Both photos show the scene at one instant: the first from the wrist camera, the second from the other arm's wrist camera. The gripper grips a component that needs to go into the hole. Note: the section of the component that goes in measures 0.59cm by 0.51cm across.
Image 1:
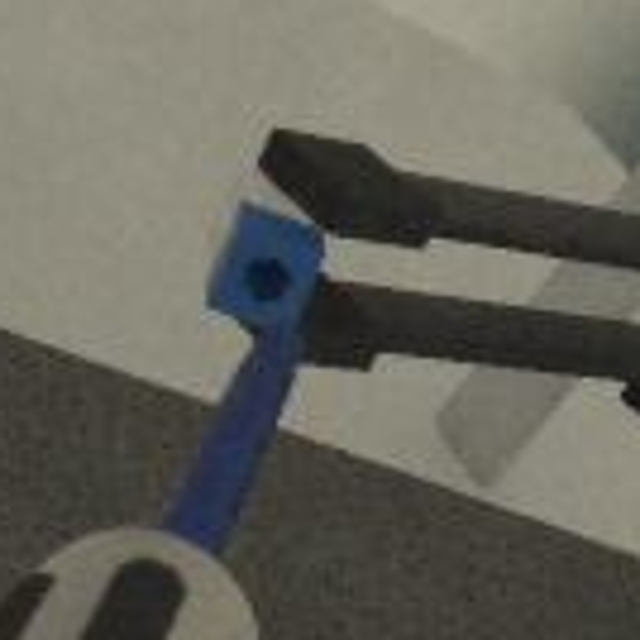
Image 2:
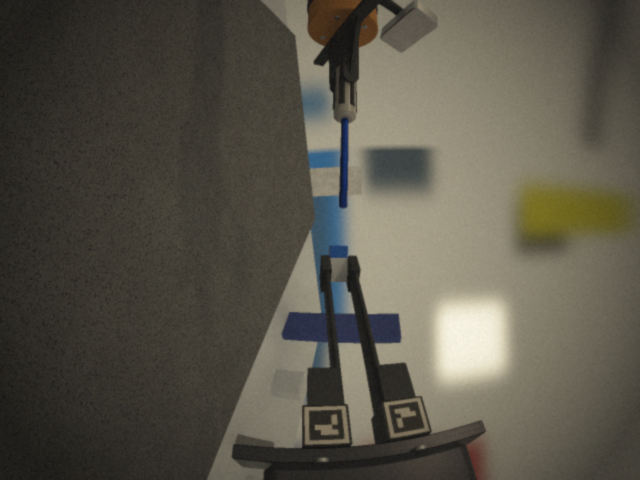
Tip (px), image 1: (280, 345)
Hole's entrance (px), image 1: (265, 280)
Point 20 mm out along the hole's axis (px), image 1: (268, 347)
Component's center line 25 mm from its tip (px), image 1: (245, 418)
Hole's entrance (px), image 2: (338, 245)
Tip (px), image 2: (343, 207)
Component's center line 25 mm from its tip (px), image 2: (343, 174)
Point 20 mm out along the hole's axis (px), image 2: (338, 216)
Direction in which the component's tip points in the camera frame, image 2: [-0.05, 0.98, -0.20]
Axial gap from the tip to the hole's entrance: 26.1 mm
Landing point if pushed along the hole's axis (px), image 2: (342, 245)
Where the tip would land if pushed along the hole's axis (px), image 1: (275, 258)
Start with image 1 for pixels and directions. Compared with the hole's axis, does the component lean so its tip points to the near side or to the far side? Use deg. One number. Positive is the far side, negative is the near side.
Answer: 7
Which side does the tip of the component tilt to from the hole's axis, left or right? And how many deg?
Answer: 9° right
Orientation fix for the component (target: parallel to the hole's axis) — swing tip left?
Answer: Yes
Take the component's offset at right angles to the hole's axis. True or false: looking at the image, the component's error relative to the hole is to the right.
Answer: True
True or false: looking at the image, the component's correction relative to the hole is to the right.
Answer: False
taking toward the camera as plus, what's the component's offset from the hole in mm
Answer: +2.8 mm
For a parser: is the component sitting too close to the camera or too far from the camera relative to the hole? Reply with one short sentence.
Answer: It is too close to the camera.
